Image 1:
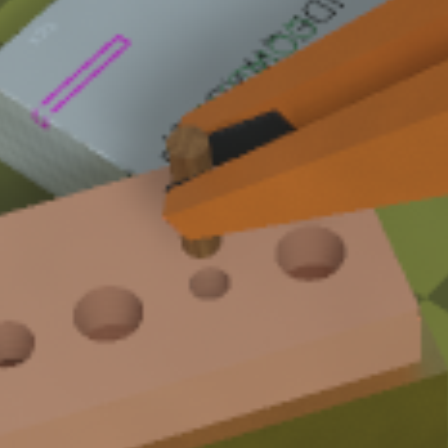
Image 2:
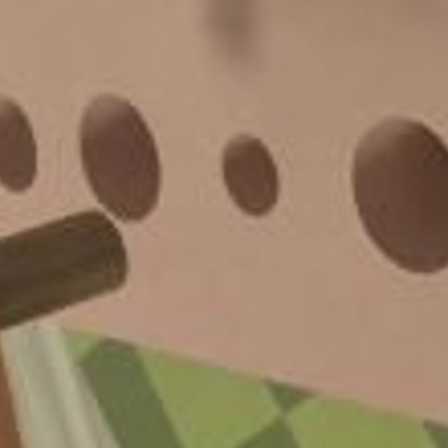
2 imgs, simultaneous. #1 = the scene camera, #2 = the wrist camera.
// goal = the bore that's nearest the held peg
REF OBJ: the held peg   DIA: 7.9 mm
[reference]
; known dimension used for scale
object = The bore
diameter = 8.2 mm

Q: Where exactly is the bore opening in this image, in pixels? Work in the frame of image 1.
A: x=209, y=283

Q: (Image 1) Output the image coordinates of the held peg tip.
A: x=201, y=242

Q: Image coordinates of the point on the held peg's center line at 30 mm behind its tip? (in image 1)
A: x=187, y=142

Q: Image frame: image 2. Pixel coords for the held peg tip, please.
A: x=102, y=250

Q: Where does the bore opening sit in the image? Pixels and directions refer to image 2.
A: x=249, y=175

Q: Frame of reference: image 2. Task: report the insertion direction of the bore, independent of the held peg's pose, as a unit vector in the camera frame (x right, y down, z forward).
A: [0.82, -0.24, 0.51]

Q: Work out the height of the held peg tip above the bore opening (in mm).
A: 17.0 mm

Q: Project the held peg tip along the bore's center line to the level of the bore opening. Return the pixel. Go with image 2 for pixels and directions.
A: x=243, y=205

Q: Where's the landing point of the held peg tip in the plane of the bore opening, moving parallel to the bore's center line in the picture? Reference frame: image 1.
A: x=207, y=297

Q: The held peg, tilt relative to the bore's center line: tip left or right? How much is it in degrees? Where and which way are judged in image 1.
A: right, 1°

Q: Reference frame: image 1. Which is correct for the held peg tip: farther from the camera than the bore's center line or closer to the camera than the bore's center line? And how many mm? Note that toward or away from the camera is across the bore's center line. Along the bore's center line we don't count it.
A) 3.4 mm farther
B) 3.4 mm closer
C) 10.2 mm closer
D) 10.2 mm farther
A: B

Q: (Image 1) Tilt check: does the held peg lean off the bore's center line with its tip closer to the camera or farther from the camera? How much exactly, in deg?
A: farther, 2°

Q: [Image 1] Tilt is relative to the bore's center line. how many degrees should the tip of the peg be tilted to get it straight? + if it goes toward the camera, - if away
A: +2°
